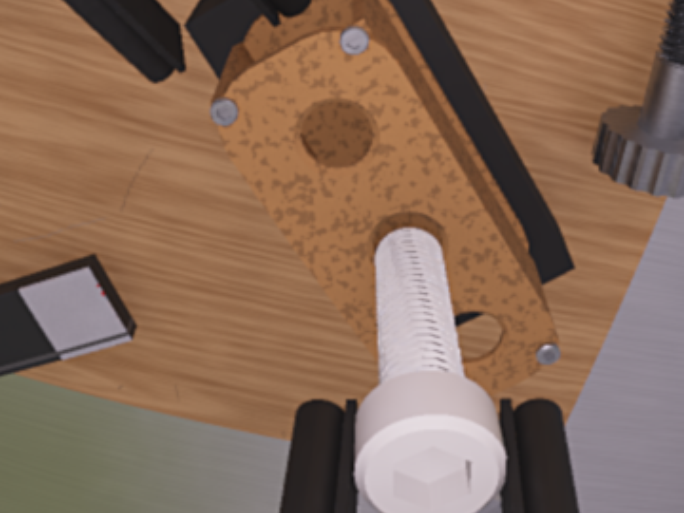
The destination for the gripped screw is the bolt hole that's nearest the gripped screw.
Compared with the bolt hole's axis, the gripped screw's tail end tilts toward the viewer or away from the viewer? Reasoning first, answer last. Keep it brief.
Leading end at [408, 256]
50 mm back along its center line: [421, 382]
If it were straight, that would be at [422, 393]
The difference has a component of 10.8 px toward the viewer
At about 4.05 px/mm, that's 10.8 / 4.05 = 2.7 mm
Its tail end leans asin(2.7 / 50) = 3° that way, so its leading end points away from the viewer
Final answer: toward

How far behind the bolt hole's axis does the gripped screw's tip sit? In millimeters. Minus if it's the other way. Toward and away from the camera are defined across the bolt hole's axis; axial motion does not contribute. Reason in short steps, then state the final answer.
Leading end at [408, 256], bolt hole at [407, 247]
Gap along the axis ≈ 5.9 mm
Pushed straight in, it lands at [407, 243]
Its miss has a component of 3.6 px toward the viewer
Scale that way ≈ 3.57 px/mm
Offset = 3.6 / 3.57 = 1.0 mm
Final answer: -1.0

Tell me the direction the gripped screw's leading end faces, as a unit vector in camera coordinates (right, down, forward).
[-0.07, -0.26, 0.96]

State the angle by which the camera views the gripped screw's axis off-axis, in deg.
29°

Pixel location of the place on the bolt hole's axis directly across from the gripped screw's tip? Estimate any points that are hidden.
[409, 260]
